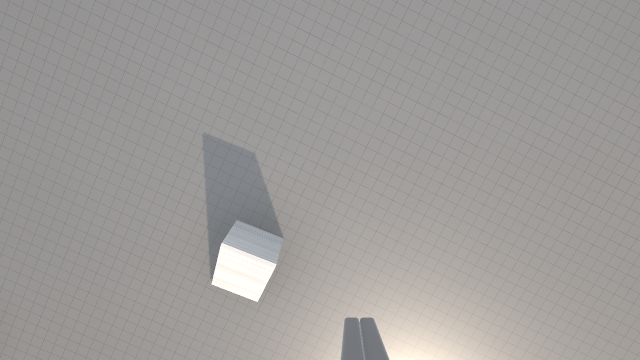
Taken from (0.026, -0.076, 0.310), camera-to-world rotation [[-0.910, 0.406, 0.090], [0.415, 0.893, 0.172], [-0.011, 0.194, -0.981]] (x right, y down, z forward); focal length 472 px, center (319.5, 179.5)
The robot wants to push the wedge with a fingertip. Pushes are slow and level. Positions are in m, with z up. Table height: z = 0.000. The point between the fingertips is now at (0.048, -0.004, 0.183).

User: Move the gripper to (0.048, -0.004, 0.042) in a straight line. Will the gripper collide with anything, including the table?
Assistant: No.
